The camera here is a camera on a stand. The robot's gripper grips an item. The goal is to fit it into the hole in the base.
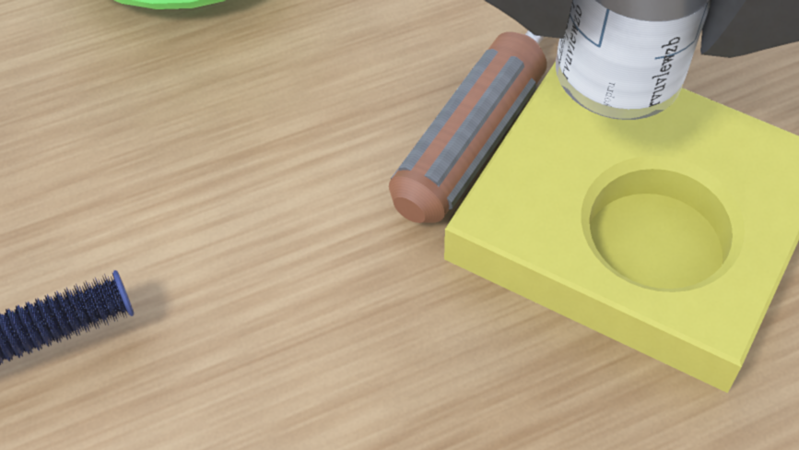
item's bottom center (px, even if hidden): (617, 77)
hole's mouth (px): (662, 221)
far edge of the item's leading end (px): (628, 39)
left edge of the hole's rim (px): (592, 203)
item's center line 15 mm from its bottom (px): (632, 22)
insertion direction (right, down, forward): [-0.03, 0.52, 0.85]
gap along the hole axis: 24.8 mm
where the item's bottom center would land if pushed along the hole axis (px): (600, 154)
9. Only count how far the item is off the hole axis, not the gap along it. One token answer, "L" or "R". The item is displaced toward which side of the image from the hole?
L
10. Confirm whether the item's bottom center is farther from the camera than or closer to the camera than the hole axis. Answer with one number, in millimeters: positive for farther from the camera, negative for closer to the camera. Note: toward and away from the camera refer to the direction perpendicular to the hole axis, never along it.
13.0
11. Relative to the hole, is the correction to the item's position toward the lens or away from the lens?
Toward the lens
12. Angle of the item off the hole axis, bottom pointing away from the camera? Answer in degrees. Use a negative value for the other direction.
-1
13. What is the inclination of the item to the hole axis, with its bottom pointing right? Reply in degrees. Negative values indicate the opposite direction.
-2
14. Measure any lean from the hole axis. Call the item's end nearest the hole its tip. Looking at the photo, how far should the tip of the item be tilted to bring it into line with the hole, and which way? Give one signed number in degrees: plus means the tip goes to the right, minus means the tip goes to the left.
2°
